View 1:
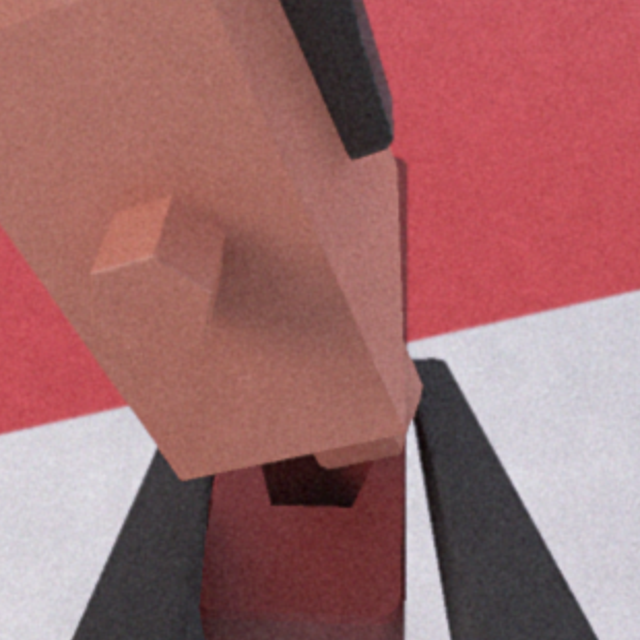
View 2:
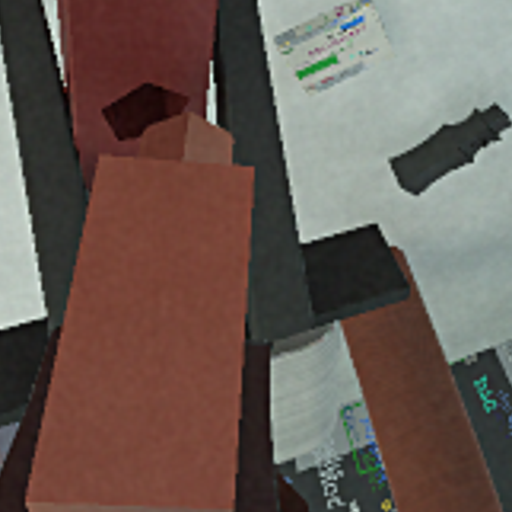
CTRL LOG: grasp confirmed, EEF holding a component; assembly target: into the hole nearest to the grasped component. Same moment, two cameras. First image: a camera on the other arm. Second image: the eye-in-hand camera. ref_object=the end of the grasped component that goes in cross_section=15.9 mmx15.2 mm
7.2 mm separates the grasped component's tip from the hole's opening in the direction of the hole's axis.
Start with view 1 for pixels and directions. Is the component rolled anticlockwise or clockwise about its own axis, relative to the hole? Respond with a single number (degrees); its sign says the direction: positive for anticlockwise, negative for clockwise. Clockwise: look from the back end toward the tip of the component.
+1
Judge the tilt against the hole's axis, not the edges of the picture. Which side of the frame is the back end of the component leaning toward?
Left
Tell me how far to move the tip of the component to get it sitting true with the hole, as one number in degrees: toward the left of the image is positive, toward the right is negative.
18°
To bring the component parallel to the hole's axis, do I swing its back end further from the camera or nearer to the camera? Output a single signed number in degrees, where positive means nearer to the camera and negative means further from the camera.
0
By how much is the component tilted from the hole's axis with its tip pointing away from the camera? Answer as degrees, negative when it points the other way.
0
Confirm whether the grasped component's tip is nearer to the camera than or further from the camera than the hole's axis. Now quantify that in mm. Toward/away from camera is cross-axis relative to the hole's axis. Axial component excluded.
0 mm
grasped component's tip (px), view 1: (364, 423)
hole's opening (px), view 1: (315, 464)
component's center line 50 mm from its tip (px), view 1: (186, 57)
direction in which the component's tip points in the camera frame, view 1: [0.34, 0.72, 0.61]
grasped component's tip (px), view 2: (188, 137)
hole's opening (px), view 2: (146, 113)
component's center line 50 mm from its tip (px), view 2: (149, 439)
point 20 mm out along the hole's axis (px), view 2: (166, 204)
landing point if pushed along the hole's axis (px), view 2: (180, 107)
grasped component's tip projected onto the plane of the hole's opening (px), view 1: (365, 463)
